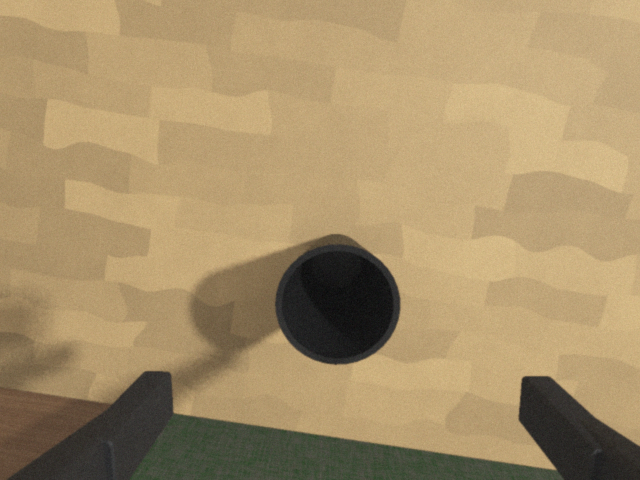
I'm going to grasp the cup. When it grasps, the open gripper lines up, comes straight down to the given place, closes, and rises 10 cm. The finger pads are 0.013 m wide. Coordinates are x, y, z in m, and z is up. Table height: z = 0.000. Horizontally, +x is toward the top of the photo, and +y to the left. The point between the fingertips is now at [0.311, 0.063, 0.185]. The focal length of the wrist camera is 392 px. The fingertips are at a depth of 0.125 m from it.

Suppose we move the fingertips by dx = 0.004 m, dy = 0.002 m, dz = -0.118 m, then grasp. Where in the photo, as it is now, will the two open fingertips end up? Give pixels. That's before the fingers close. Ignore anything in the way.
[246, 284] and [425, 285]

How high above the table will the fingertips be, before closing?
0.066 m

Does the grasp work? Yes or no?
Yes

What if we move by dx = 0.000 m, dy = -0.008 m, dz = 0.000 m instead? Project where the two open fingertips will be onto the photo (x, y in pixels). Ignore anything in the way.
[197, 393] and [544, 399]

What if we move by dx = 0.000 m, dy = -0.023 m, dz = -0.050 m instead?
[268, 334] and [518, 336]

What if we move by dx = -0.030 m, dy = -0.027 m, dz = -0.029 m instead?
[271, 423] and [547, 428]

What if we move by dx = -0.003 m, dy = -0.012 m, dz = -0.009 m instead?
[216, 388] and [541, 393]

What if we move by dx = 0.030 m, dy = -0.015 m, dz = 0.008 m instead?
[206, 312] and [595, 315]

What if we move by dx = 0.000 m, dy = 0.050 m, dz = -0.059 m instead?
[119, 324] and [351, 326]
